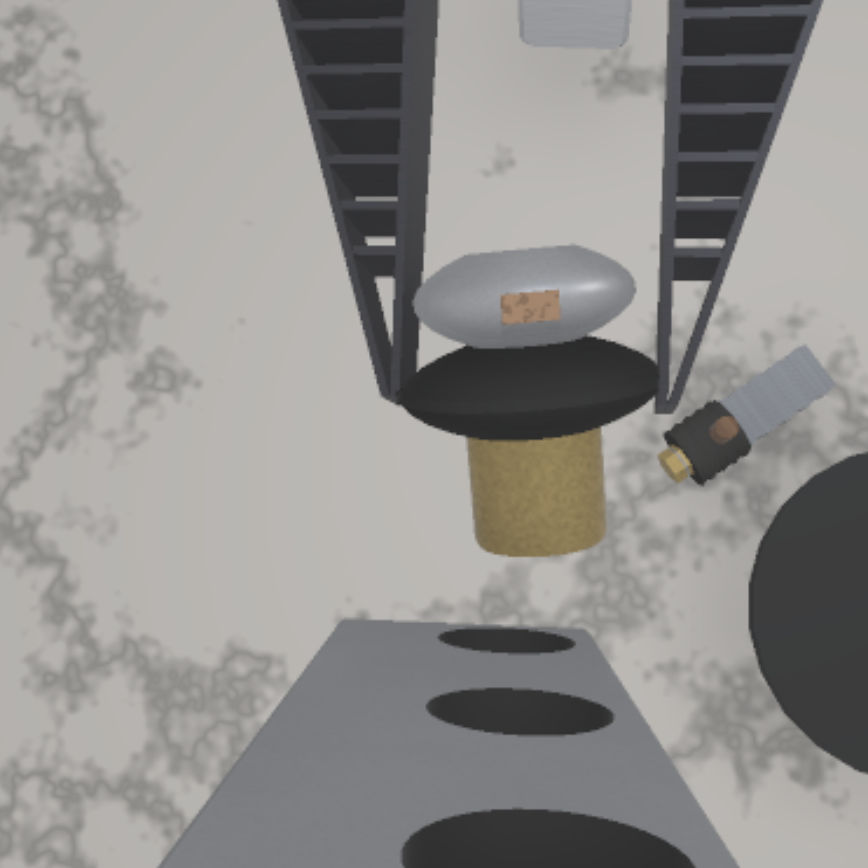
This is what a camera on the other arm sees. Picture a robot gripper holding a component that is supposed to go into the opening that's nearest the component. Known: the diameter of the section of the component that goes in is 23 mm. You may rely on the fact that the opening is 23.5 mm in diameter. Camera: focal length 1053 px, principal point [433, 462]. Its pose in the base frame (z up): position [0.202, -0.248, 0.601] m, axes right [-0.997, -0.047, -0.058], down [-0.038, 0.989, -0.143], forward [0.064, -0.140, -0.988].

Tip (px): [541, 538]
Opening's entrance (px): [506, 639]
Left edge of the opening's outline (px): [438, 636]
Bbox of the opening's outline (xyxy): [438, 627, 575, 653]
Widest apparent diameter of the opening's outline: 138 px
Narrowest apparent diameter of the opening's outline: 25 px
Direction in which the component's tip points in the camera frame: [0.09, 0.98, 0.20]
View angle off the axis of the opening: 80°
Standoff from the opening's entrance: 17 mm
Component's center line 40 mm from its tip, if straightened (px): [550, 308]
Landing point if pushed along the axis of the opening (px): [537, 636]
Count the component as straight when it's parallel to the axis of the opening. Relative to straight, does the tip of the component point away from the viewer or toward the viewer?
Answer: away
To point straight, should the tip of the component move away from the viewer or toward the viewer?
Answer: toward
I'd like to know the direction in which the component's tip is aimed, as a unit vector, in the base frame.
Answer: [-0.11, 0.93, -0.34]
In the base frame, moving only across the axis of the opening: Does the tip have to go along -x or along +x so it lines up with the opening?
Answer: +x
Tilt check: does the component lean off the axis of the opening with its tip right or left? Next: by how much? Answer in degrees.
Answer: Right, 6°
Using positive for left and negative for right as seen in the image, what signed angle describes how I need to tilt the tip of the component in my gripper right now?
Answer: 6°
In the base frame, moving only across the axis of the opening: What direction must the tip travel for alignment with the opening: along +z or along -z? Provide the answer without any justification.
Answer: +z
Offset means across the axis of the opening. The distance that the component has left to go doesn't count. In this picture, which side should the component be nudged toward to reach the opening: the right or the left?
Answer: It should be nudged toward the left.
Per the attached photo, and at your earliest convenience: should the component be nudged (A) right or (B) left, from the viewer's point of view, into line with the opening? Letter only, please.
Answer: B
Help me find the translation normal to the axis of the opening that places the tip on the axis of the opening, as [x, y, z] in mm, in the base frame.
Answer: [5.4, 0.7, 4.2]
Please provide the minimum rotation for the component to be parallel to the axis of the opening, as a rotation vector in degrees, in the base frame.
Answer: [11, -1, -7]
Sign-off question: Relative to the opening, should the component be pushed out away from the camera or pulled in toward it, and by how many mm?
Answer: In toward the camera, 4 mm
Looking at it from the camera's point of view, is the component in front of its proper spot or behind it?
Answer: behind
